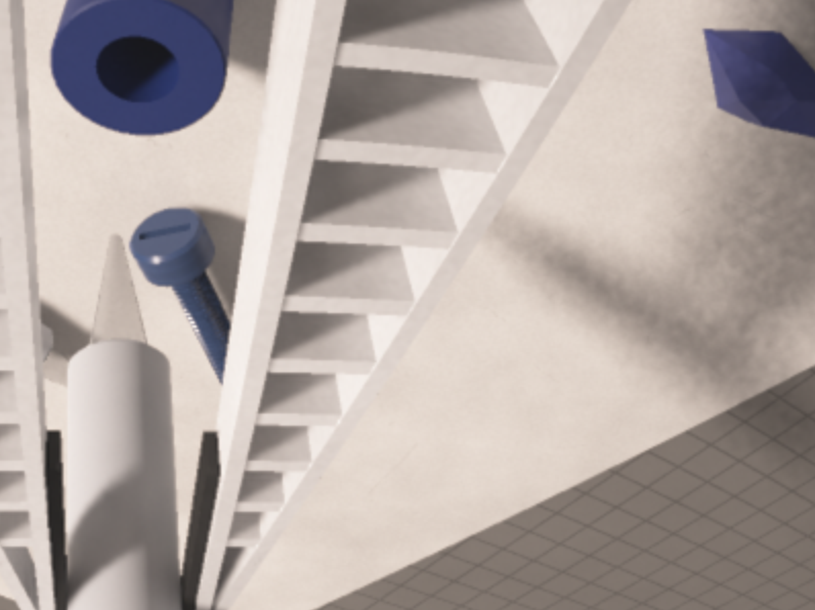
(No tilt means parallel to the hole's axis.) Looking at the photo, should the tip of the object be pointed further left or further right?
It should be pointed further right.
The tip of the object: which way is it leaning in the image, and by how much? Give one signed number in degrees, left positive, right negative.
9°
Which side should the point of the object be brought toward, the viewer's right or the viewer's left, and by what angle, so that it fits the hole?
The viewer's right, 9°
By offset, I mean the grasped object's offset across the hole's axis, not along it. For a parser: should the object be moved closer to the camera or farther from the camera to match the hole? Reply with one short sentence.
It should be moved closer to the camera.
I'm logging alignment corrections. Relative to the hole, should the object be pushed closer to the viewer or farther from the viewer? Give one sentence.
It should be pushed closer to the viewer.
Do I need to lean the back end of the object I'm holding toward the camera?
Yes.
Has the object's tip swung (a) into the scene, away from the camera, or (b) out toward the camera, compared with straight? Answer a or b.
b
